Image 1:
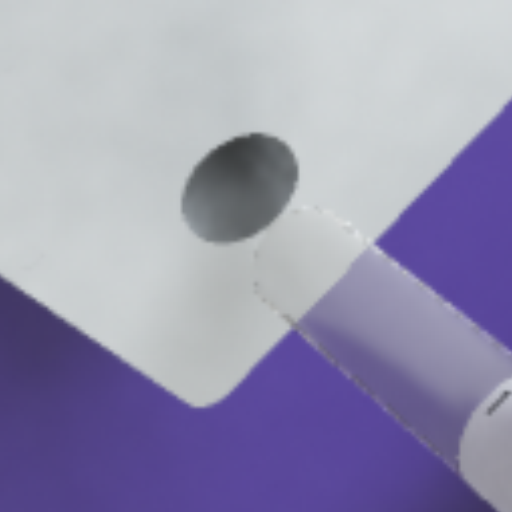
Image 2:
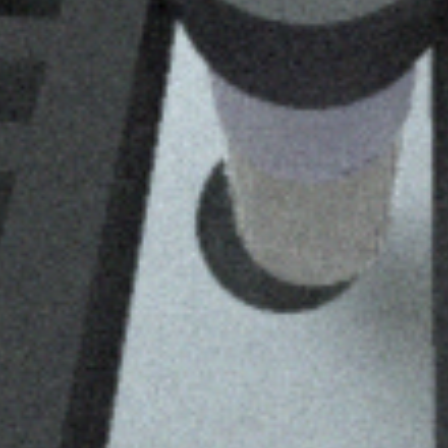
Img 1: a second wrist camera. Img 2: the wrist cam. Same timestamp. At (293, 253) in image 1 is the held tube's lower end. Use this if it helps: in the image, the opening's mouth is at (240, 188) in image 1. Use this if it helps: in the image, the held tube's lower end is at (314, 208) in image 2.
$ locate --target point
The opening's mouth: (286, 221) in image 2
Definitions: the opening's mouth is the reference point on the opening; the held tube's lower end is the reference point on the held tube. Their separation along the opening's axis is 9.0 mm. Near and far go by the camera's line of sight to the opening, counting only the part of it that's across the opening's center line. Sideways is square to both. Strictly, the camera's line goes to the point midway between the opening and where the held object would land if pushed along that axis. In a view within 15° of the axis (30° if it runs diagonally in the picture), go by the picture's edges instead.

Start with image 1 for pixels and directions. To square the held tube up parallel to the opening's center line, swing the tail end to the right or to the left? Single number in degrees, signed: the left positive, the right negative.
8
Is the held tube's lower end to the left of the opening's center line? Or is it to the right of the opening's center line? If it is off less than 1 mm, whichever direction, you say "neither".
neither
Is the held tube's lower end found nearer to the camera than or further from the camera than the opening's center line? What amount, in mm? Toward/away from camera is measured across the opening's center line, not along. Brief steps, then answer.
Tip at (293, 253), opening at (240, 188)
Gap along the axis ≈ 9.0 mm
Pushed straight in, it lands at (251, 198)
Its miss has a component of 13.7 px further from the camera
Scale that way ≈ 8.87 px/mm
Offset = 13.7 / 8.87 = 1.5 mm
Answer: 1.5 mm further
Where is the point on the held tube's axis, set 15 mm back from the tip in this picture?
(395, 337)
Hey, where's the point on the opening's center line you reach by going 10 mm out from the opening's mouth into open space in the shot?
(288, 250)
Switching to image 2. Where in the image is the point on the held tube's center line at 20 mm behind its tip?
(313, 129)
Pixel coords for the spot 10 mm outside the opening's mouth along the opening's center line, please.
(286, 213)
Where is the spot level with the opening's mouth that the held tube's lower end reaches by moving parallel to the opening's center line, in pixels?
(312, 215)
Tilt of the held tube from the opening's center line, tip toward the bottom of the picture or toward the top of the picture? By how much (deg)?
8° down
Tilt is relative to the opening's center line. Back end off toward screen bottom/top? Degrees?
Toward screen top, 8°
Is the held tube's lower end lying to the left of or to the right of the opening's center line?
Right
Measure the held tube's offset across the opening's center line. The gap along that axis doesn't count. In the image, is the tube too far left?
No
